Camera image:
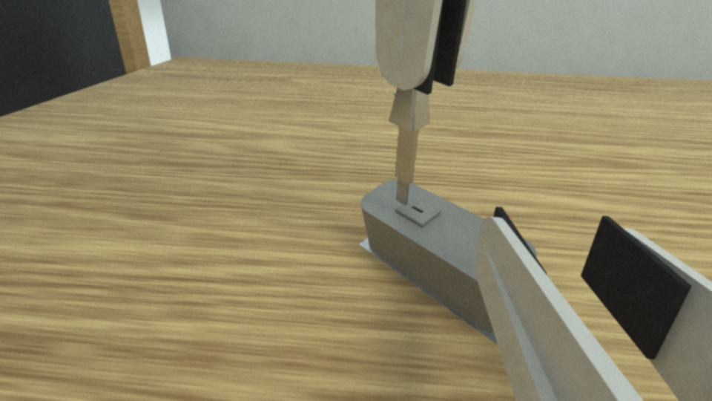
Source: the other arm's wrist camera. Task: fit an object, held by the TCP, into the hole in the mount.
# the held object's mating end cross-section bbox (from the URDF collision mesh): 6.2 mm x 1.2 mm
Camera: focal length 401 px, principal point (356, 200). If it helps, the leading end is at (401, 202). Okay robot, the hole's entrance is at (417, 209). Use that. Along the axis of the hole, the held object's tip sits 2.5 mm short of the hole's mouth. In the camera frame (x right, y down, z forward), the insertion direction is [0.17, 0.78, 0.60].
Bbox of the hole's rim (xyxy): [411, 205, 423, 212]
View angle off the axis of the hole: 50°
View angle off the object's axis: 52°
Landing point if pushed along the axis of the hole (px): (402, 206)
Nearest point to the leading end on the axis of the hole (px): (416, 205)
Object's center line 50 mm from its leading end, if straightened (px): (388, 102)
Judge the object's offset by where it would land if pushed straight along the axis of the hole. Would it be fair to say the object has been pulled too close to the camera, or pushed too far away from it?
pushed
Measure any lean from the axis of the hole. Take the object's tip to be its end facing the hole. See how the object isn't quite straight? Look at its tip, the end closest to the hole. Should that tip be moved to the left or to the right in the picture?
Right
